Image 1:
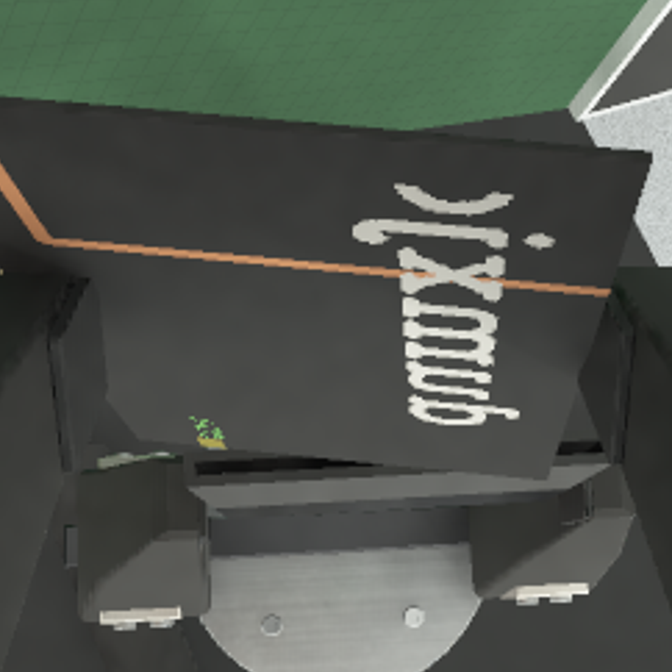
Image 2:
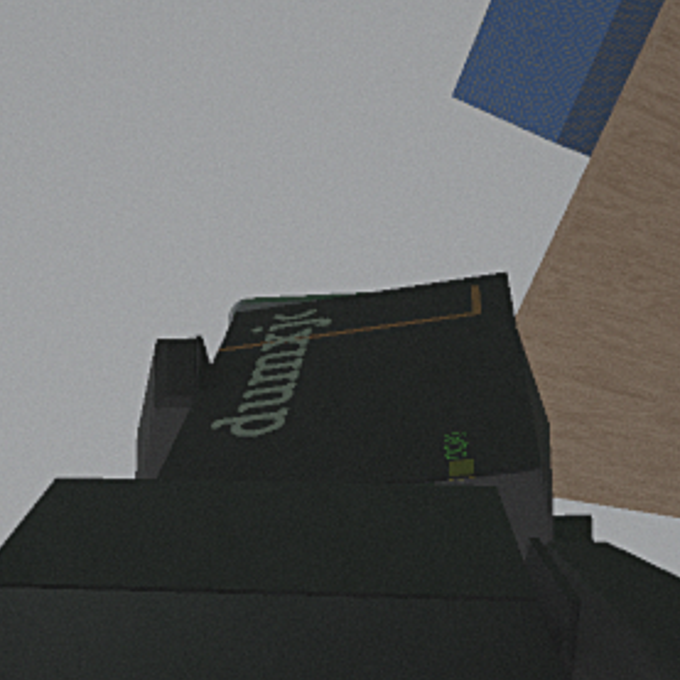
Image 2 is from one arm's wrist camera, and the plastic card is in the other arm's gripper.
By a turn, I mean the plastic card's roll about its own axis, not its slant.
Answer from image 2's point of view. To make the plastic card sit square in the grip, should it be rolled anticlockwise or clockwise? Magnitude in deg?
Clockwise, 8°
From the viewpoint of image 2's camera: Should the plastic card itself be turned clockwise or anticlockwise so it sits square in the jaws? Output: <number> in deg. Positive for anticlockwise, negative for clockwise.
-8
